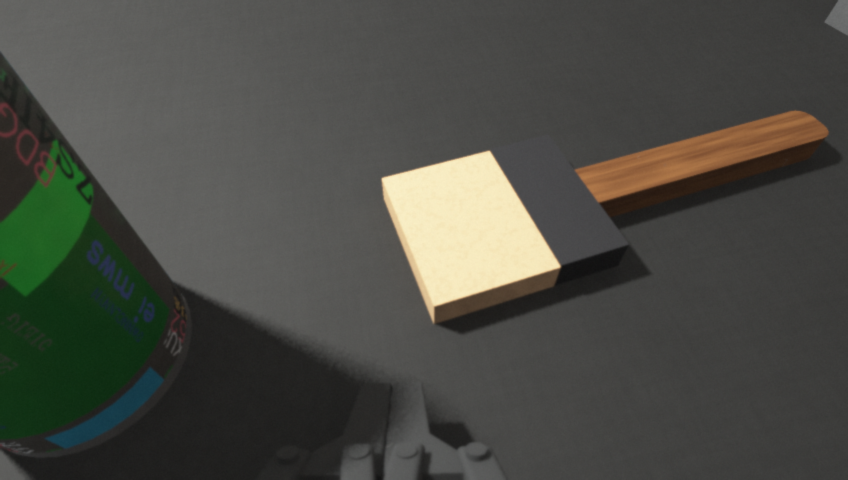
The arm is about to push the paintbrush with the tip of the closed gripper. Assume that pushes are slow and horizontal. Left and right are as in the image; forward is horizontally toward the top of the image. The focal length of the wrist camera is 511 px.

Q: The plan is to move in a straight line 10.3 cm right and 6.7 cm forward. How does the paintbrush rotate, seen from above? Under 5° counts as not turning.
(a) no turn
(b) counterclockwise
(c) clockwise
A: a

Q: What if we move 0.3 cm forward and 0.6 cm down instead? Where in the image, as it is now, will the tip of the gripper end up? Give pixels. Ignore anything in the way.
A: [394, 407]

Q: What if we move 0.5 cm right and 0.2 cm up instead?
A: [409, 409]
